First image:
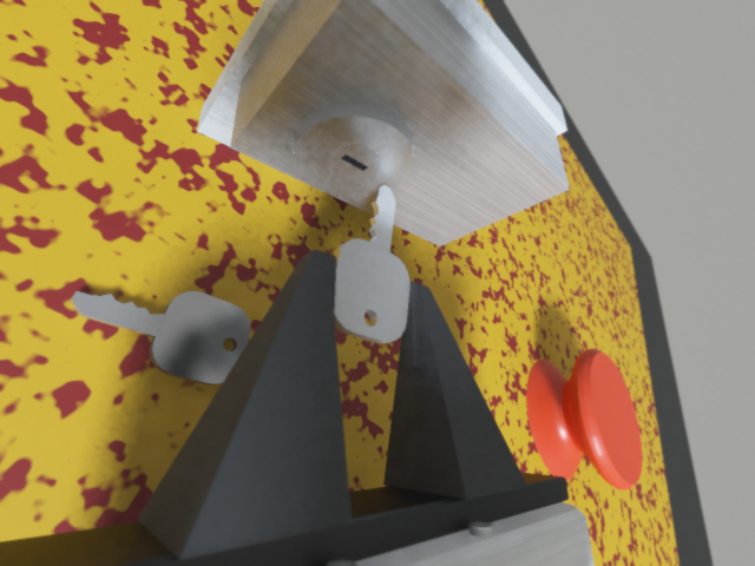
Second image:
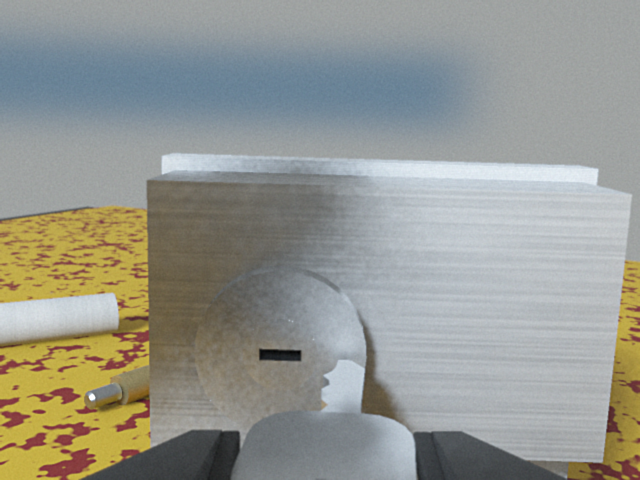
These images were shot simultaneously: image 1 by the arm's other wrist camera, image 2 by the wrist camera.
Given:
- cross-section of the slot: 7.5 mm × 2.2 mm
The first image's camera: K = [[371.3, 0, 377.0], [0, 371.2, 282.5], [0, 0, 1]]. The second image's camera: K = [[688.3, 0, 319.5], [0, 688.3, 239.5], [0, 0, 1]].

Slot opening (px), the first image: (354, 162)
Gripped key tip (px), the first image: (385, 188)
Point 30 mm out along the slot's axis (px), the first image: (353, 270)
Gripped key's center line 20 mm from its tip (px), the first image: (376, 253)
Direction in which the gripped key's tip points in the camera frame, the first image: [0.12, -0.92, 0.36]
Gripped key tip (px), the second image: (344, 365)
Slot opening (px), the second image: (280, 355)
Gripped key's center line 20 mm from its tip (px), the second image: (333, 425)
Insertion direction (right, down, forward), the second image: [0.01, -0.18, 0.98]
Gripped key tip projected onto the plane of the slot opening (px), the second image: (344, 361)
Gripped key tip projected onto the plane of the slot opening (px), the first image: (384, 182)

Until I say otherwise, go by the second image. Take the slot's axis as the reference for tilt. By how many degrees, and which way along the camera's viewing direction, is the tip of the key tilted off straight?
6° toward the camera

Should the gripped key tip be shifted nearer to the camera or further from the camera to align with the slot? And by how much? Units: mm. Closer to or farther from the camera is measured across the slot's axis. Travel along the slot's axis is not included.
0.5 mm nearer

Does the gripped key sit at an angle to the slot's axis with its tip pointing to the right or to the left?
Right

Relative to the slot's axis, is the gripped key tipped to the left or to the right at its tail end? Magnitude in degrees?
6° left

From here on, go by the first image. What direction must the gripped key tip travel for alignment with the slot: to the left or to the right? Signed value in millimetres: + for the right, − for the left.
-7.9

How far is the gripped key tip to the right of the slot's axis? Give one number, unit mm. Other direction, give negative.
7.9
